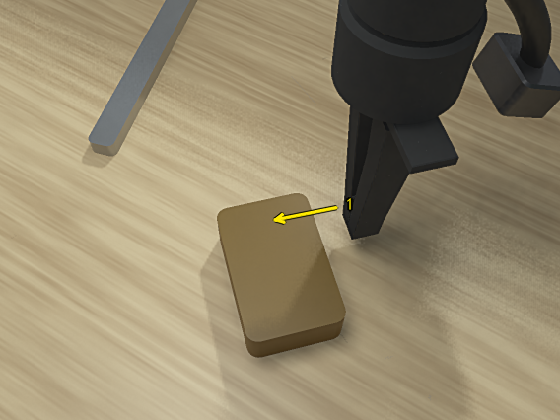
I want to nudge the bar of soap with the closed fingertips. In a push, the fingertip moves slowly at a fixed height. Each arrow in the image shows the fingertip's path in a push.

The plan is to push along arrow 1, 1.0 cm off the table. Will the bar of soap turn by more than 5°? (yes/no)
yes
